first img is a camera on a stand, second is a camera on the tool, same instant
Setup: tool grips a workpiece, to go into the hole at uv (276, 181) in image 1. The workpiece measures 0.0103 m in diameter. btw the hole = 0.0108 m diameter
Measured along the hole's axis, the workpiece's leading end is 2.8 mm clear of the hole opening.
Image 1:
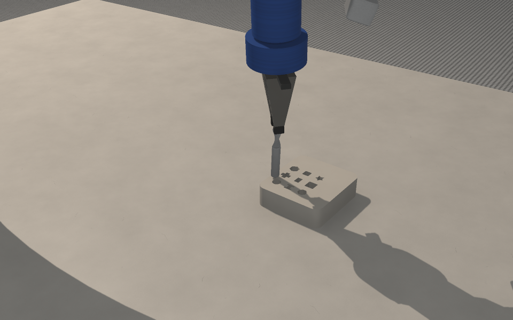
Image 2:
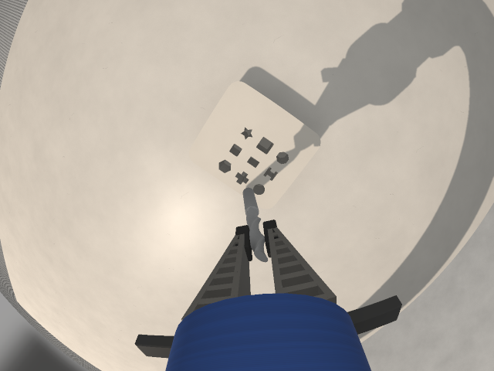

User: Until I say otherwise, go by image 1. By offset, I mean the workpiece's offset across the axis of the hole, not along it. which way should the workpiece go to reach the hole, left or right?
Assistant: right
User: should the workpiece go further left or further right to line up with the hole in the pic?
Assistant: further right
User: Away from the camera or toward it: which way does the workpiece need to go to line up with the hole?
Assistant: toward
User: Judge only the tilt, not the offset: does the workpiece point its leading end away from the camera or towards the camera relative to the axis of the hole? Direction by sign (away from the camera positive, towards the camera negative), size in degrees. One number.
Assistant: 9.6
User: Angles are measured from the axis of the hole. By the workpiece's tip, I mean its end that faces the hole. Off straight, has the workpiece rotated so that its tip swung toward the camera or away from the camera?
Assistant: Away from the camera
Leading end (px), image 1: (275, 175)
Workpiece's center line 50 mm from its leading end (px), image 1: (276, 143)
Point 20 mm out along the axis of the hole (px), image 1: (276, 167)
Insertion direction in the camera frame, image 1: [0.00, 0.86, 0.51]
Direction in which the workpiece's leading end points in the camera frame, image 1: [-0.01, 0.77, 0.64]
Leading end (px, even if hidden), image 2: (248, 192)
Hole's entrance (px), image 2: (259, 189)
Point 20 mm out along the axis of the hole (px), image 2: (257, 197)
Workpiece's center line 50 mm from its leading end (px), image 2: (252, 215)
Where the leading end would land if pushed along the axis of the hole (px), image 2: (248, 191)
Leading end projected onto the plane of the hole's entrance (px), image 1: (275, 177)
